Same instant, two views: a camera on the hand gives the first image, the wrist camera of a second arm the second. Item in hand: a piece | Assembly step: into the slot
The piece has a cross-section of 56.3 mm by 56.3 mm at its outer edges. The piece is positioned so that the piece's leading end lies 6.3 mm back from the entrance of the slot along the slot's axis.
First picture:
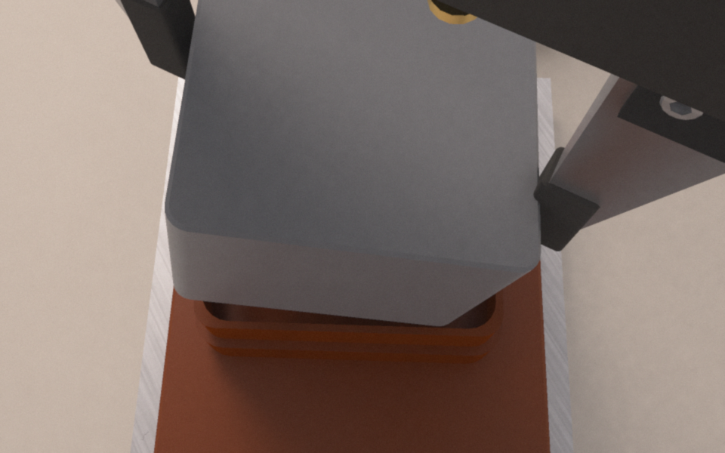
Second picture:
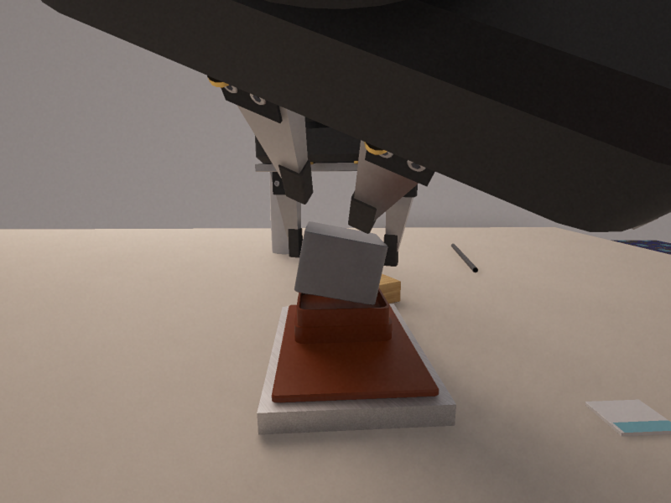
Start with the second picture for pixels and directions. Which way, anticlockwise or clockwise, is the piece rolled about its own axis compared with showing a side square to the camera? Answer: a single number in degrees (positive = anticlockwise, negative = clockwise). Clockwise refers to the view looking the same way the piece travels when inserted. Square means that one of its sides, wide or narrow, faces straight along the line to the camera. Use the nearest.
5
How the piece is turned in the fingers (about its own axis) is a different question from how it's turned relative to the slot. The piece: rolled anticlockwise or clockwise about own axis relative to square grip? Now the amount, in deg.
Anticlockwise, 23°
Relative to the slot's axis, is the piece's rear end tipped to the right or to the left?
Right
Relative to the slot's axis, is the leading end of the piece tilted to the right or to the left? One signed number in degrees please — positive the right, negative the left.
-11
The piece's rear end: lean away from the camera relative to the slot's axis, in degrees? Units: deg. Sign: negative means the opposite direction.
1
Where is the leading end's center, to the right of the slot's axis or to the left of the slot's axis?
Left
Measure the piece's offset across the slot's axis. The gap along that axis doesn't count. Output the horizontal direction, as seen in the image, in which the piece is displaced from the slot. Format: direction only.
left
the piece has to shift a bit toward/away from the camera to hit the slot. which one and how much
away, 2.0 mm
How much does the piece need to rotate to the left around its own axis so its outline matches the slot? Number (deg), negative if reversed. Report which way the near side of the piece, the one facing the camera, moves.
-2
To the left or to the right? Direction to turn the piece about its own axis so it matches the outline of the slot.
Right
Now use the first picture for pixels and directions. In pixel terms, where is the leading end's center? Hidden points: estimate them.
x=328, y=182
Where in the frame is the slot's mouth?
x=353, y=187
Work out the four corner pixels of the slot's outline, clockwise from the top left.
x=226, y=61, x=488, y=69, x=496, y=329, x=199, y=320
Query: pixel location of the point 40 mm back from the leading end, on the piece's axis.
x=369, y=86
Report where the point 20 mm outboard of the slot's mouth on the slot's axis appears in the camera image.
x=353, y=147
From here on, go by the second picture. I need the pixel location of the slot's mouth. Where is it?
x=340, y=293
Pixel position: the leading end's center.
x=333, y=286
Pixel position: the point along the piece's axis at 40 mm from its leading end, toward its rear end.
x=344, y=234
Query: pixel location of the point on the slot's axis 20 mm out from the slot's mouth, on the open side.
x=340, y=268
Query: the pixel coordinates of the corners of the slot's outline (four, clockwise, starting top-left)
x=301, y=282, x=373, y=280, x=388, y=307, x=298, y=309
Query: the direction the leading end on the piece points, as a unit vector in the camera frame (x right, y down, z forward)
[-0.19, 0.96, 0.19]
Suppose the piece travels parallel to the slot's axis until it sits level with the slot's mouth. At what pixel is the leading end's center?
x=333, y=294
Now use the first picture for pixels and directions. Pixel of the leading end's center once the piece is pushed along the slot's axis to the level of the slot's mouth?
x=329, y=193
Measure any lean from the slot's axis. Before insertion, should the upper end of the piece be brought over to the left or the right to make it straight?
left
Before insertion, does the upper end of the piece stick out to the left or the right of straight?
right
